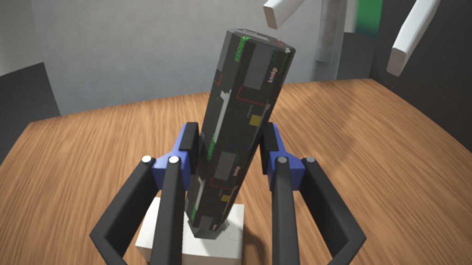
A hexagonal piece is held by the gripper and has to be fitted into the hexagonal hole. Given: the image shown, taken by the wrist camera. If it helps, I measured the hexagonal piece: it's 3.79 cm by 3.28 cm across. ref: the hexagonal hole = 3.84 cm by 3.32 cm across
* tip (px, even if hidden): (205, 214)
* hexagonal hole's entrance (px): (208, 223)
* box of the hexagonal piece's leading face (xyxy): [186, 199, 224, 230]
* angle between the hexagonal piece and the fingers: 92°
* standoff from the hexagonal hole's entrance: 14 mm
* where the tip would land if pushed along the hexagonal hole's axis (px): (207, 223)
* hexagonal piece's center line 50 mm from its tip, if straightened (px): (199, 172)
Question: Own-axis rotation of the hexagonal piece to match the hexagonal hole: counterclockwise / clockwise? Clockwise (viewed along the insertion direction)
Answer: clockwise
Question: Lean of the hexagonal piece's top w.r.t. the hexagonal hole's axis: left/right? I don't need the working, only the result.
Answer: right
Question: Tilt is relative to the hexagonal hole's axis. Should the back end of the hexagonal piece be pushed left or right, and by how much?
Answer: Left, 16°
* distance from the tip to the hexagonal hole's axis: 1 mm
